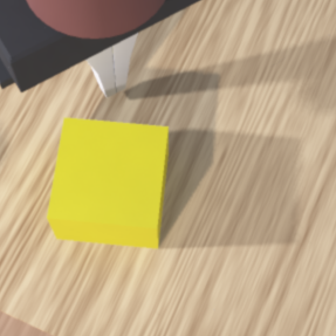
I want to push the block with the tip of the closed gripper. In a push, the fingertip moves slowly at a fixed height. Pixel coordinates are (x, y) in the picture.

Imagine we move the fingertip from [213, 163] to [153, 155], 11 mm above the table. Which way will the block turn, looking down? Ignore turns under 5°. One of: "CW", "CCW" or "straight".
CCW
